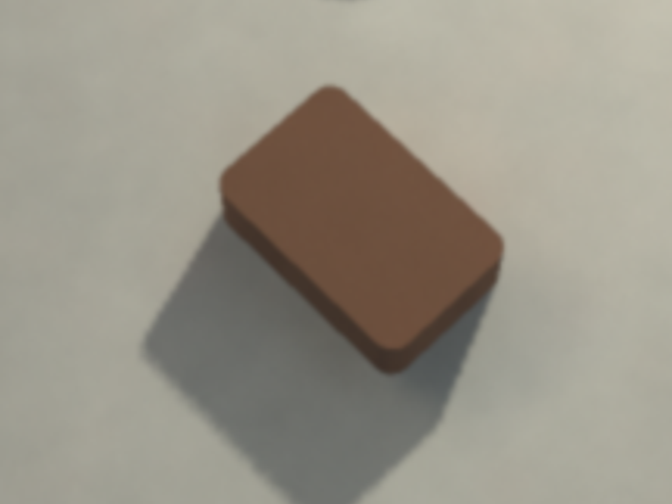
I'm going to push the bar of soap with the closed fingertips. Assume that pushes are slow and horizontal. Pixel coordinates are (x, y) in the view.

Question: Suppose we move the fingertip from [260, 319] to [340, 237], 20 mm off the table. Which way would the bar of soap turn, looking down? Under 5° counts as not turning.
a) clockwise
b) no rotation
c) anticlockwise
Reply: b
